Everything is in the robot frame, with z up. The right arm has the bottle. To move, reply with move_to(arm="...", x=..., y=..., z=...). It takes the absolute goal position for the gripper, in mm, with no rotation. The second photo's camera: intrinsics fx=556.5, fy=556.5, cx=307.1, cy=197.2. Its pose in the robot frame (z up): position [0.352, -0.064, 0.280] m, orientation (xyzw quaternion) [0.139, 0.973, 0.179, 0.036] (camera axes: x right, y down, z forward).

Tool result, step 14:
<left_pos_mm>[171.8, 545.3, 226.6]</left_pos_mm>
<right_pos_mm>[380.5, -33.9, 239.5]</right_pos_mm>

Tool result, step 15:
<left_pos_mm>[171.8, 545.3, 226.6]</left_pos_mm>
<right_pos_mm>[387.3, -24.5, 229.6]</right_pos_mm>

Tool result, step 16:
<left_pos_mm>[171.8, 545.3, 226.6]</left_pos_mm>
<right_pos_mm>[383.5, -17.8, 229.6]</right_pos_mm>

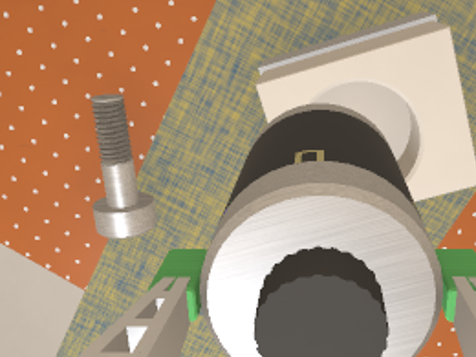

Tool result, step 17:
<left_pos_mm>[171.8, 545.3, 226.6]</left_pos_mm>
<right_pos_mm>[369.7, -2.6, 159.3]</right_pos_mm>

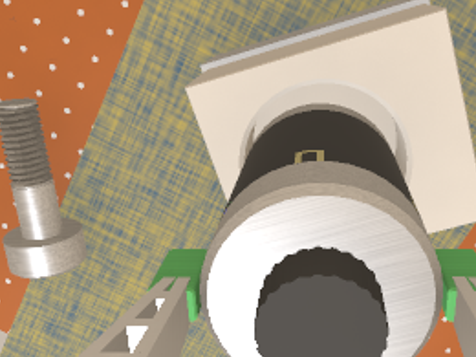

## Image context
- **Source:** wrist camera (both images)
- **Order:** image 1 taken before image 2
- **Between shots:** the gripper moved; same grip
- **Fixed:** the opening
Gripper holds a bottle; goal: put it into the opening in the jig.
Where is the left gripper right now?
[171.8, 545.3, 226.6]
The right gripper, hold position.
move_to(arm="right", x=369.7, y=-2.6, z=159.3)
